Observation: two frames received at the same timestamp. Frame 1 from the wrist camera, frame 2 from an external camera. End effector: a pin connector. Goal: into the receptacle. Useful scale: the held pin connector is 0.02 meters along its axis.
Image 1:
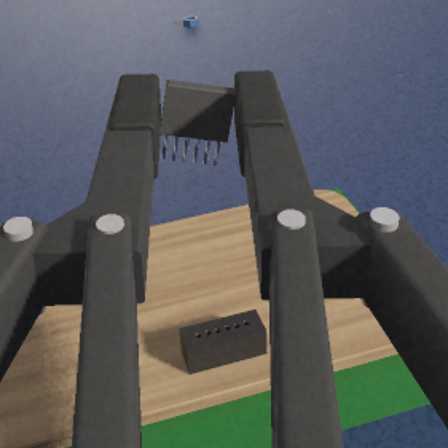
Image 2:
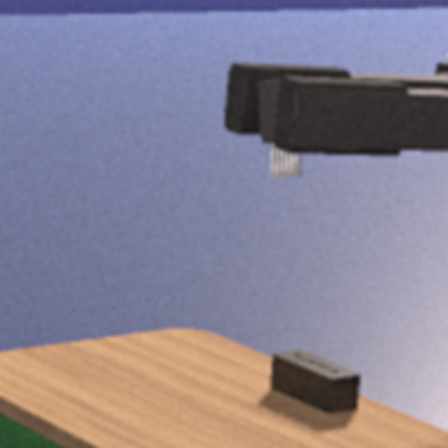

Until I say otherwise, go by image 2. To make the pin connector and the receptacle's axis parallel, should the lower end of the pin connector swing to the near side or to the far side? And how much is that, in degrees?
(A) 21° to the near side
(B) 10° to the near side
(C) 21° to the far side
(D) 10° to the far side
D
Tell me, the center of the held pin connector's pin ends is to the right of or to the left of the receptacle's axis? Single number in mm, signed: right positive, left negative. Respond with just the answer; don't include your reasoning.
-9
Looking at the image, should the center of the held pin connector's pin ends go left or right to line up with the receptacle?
right
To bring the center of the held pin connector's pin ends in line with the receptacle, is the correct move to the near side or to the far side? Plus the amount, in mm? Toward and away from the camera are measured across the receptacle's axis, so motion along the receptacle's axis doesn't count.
far side, 10 mm
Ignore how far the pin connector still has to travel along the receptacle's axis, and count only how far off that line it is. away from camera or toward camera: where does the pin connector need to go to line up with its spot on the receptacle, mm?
away from camera, 10 mm
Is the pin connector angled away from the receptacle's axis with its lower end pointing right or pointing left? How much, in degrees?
right, 8°
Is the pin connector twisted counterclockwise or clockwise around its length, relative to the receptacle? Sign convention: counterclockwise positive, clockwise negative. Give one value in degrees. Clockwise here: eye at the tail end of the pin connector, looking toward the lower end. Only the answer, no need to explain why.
-15
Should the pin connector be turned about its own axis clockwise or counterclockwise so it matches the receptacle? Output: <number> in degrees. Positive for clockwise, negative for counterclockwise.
-15
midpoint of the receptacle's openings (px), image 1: (222, 329)
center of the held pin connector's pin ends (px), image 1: (189, 161)
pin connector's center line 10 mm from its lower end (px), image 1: (195, 124)
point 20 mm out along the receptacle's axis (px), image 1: (217, 266)
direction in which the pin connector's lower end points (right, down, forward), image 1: [-0.14, 0.91, 0.39]
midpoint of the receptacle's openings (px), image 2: (316, 363)
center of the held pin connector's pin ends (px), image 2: (286, 177)
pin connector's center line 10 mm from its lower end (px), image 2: (283, 127)
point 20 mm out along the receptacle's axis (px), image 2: (323, 273)
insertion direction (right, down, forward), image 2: [-0.03, 0.94, 0.35]
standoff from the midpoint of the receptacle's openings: 42 mm
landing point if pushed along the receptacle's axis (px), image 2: (270, 373)
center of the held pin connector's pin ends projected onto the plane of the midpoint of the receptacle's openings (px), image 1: (201, 296)
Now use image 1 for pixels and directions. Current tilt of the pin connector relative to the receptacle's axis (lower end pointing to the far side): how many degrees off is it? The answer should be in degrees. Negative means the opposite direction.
-3
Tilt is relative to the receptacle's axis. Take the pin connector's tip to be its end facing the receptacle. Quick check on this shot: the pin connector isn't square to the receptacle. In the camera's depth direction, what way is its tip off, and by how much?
Toward the camera, 3°
